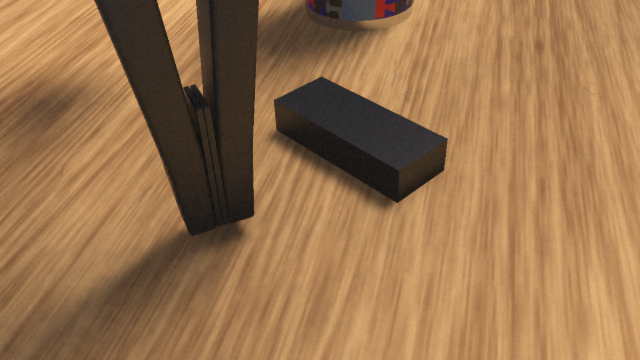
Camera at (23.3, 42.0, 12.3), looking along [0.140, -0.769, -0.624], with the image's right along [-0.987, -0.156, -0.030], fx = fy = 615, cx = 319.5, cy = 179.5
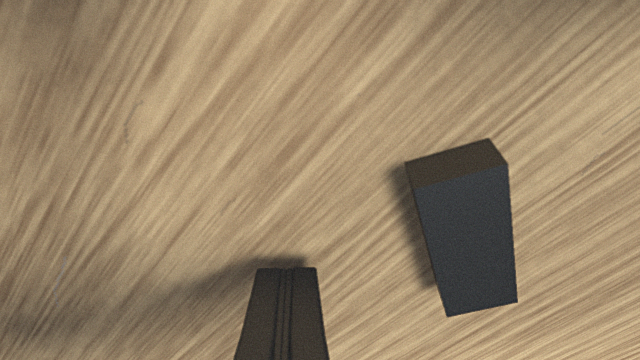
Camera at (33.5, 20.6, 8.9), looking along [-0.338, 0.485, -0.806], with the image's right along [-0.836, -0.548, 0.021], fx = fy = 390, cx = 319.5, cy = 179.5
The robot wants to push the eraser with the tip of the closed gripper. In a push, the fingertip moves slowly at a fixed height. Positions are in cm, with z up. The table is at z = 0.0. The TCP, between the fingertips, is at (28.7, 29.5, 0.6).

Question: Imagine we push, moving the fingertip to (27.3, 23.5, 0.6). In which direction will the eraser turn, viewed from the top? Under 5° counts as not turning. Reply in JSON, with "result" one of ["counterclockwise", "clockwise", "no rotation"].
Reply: {"result": "clockwise"}
